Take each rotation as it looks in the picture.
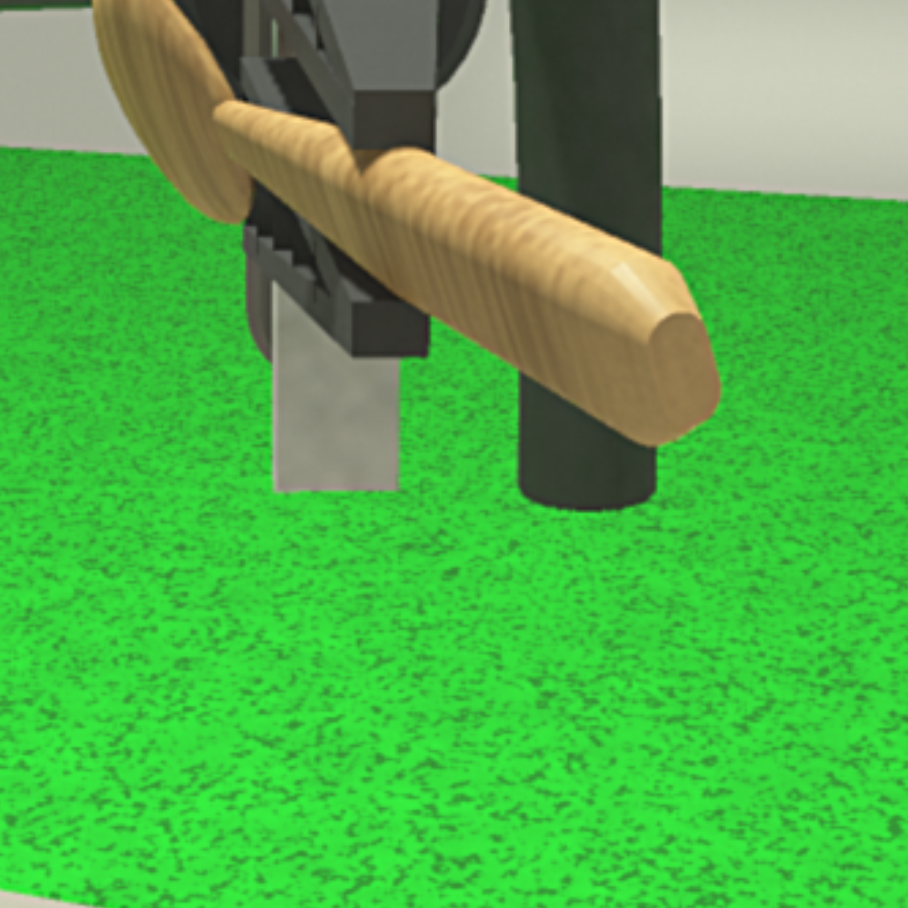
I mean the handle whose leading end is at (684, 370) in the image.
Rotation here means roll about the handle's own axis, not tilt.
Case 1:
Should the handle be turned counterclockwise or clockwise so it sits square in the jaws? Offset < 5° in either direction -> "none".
Clockwise

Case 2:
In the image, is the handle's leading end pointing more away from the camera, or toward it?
Toward

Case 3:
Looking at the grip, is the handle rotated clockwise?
No
